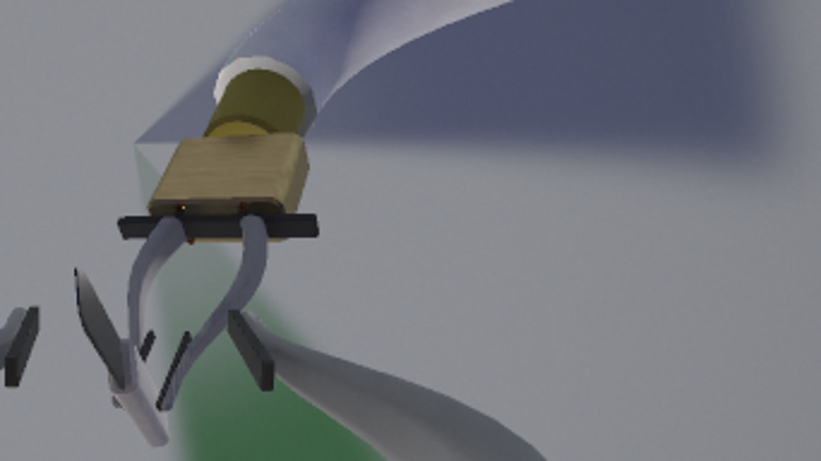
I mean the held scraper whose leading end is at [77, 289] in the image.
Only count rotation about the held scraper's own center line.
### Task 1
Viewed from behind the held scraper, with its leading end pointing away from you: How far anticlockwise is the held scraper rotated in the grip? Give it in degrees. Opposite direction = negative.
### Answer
-17
